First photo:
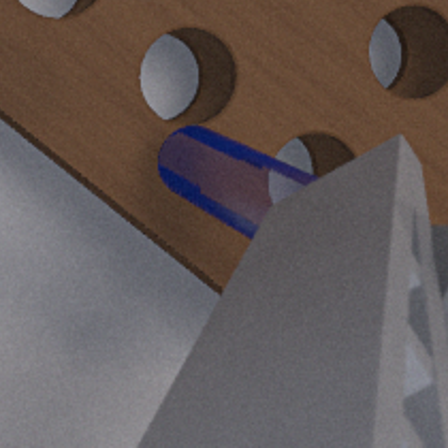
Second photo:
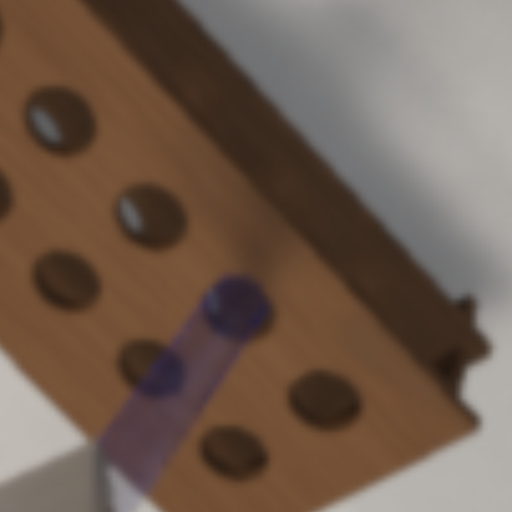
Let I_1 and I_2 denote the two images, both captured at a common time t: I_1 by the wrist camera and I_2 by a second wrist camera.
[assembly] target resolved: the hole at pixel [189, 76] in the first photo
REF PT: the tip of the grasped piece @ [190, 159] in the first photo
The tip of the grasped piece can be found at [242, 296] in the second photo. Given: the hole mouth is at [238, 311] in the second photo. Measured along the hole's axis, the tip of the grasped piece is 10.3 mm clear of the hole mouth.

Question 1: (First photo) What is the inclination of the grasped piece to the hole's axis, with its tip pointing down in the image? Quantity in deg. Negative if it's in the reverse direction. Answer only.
-6
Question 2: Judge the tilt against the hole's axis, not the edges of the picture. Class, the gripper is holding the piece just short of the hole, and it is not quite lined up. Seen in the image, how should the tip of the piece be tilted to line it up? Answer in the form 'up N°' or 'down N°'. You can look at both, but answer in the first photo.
down 6°
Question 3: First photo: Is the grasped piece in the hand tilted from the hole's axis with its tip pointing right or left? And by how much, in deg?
Left, 4°
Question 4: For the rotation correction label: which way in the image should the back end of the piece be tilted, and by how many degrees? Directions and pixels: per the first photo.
Left, 4°
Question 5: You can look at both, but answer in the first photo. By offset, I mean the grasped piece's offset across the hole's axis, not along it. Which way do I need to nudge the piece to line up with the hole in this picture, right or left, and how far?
Right, 1.6 mm
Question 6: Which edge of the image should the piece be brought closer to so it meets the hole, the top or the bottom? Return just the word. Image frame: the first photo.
top
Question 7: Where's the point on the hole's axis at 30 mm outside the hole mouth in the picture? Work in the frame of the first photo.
[238, 75]
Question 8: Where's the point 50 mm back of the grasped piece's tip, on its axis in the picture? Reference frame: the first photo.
[322, 229]
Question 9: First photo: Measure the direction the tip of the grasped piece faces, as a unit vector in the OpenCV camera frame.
[-0.38, 0.01, 0.93]
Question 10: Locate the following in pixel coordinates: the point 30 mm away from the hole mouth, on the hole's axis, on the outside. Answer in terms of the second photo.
[191, 417]
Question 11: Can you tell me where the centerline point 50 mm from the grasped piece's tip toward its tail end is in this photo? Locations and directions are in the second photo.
[126, 461]
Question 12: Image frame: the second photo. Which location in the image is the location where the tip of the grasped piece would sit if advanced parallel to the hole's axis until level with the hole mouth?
[257, 263]
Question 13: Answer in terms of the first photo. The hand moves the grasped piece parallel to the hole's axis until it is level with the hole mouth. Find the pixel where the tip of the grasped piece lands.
[175, 156]
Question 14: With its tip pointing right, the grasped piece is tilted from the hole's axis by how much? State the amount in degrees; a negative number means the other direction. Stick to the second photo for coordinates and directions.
5
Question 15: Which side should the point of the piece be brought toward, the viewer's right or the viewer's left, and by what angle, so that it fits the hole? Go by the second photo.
The viewer's left, 5°
